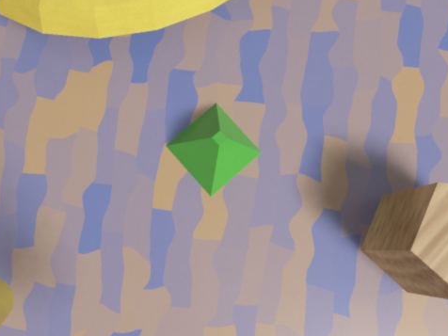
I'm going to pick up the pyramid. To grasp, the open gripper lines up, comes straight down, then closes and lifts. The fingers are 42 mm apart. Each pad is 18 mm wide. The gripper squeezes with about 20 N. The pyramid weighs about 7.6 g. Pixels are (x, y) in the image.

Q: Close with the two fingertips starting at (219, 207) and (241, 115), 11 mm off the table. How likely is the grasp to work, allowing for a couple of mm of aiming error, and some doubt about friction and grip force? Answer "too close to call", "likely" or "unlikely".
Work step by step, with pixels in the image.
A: Way in: clear.
The fingers overlap it by 11 mm from their tips.
They meet a corner or a slope.
That's too steep for friction to hold.
Answer: unlikely
